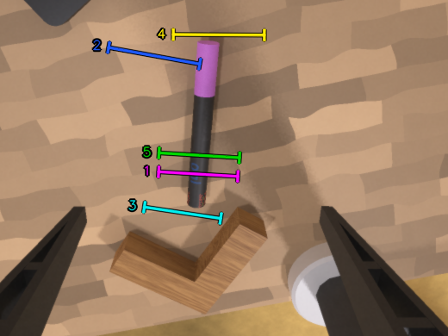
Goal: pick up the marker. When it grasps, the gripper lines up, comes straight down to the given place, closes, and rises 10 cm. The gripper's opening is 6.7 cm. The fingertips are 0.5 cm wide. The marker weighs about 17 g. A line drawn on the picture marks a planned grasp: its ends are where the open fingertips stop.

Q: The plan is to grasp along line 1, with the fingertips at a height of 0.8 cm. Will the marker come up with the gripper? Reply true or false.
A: true
